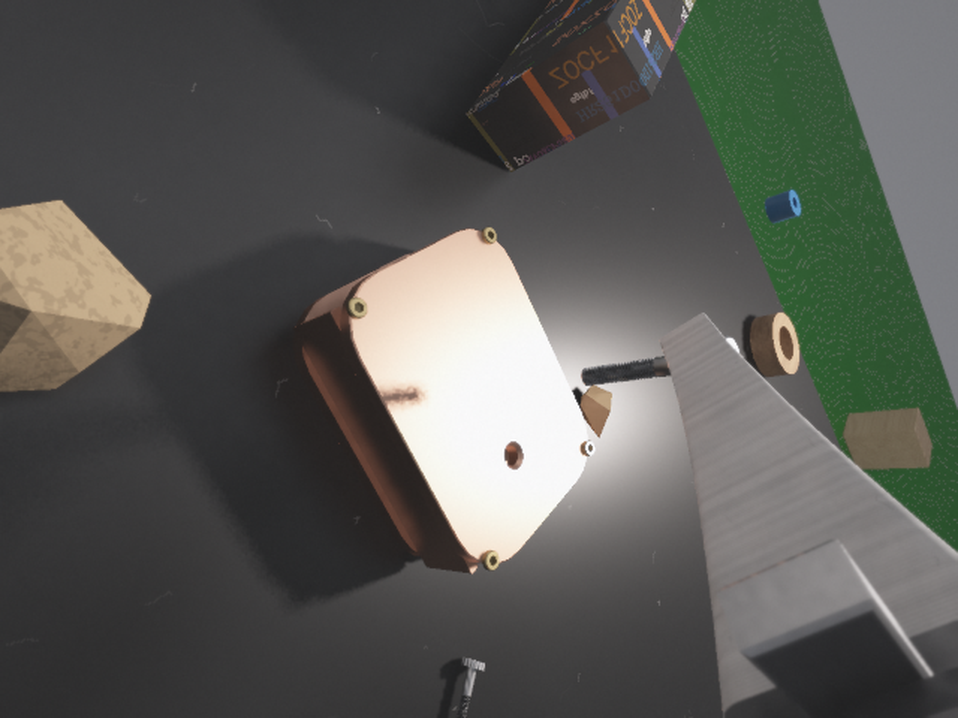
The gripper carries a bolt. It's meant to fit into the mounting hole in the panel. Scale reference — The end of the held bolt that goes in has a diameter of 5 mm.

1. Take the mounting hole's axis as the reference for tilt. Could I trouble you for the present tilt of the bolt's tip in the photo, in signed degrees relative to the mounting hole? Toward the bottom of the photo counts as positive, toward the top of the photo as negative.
-2°
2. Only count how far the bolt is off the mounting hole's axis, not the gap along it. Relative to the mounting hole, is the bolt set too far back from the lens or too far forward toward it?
Too far back from the lens, 3.4 mm.
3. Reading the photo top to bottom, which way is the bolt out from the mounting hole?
Toward the top
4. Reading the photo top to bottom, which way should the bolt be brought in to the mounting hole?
Toward the bottom
